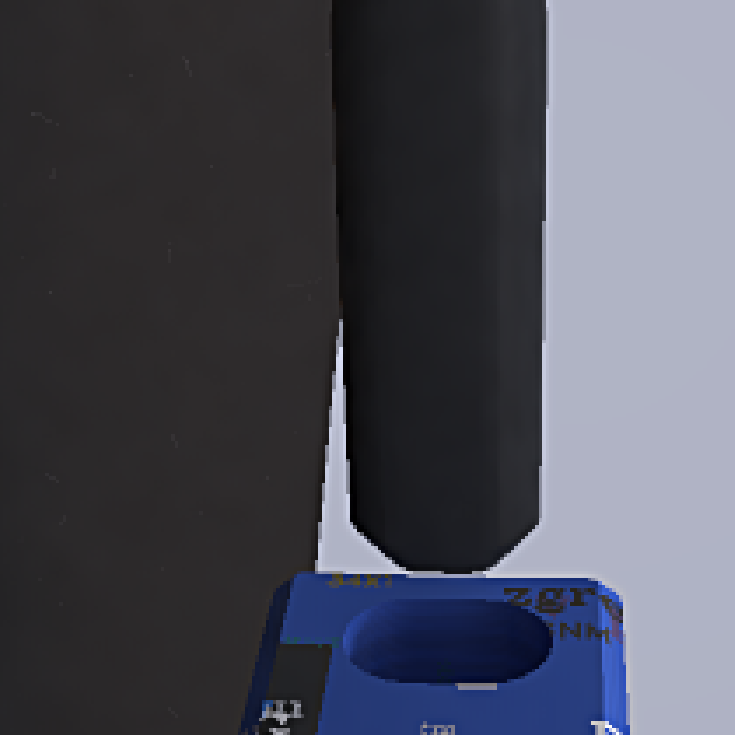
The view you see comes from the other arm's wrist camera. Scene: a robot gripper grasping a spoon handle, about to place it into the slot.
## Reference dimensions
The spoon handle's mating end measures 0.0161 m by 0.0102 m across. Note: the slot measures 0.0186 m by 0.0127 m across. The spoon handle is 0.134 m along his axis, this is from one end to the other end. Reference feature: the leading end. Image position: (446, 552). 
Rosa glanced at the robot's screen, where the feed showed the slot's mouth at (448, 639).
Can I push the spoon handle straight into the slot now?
Yes. It's lined up and straight, so guide it straight in.
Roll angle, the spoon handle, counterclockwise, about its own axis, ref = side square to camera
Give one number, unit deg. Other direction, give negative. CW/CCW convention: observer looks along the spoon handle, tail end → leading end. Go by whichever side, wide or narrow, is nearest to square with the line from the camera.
-3.9
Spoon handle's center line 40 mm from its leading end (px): (439, 105)
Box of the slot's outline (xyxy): [343, 597, 552, 684]
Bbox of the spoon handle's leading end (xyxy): [390, 533, 502, 573]
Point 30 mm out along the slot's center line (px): (442, 336)
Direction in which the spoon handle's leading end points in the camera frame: [-0.02, 0.92, 0.39]
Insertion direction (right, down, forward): [-0.02, 0.92, 0.39]
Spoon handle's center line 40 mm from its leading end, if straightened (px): (439, 105)
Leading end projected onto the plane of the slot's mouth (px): (448, 639)
